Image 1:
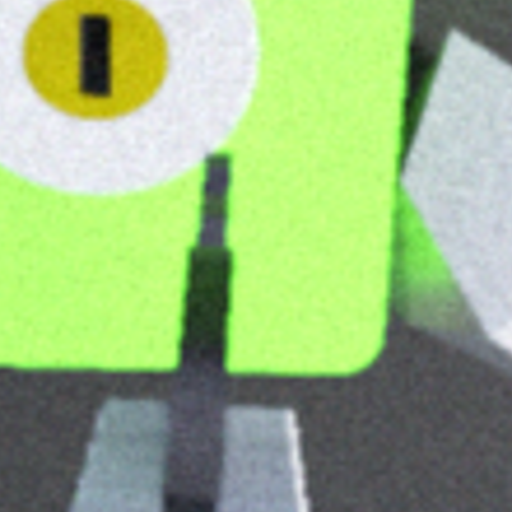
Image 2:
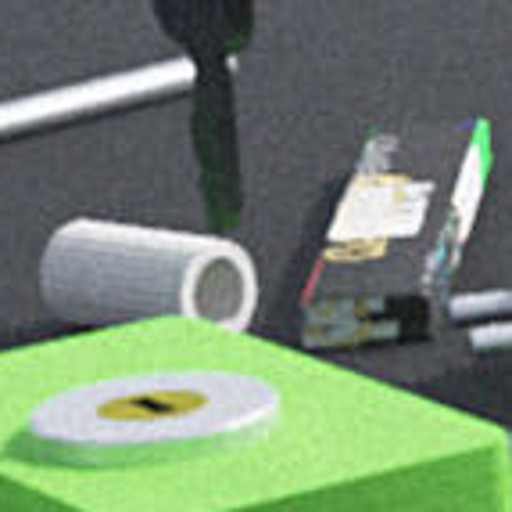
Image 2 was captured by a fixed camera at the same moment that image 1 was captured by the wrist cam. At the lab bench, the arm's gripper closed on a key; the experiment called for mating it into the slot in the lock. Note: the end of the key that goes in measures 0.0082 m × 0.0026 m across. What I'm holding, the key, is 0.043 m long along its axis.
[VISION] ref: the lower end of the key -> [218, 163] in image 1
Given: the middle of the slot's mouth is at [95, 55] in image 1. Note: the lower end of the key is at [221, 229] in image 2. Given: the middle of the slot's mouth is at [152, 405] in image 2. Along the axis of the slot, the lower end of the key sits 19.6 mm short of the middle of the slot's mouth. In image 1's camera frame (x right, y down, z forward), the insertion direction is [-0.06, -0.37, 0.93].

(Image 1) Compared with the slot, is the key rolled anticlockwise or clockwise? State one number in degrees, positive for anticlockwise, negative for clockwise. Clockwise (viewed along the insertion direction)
-2

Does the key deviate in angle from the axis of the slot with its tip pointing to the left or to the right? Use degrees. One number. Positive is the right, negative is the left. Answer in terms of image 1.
+1

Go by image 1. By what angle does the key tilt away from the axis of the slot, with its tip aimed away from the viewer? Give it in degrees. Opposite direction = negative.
-4

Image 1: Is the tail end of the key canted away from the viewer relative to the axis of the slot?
yes
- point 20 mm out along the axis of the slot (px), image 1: [78, 160]
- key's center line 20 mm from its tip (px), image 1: [206, 305]
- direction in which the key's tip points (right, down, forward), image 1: [-0.03, -0.43, 0.90]
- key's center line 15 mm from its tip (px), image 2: [210, 108]
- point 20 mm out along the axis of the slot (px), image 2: [134, 244]
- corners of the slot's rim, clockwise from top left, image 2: [124, 401], [146, 396], [179, 409], [157, 415]
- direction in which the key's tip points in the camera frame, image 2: [0.07, 0.91, 0.42]
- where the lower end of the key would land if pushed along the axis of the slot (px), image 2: [238, 385]
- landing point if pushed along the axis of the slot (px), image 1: [222, 60]

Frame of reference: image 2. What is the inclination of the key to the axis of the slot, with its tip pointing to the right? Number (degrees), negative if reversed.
-1

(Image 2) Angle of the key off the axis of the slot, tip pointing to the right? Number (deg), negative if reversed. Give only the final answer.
-1
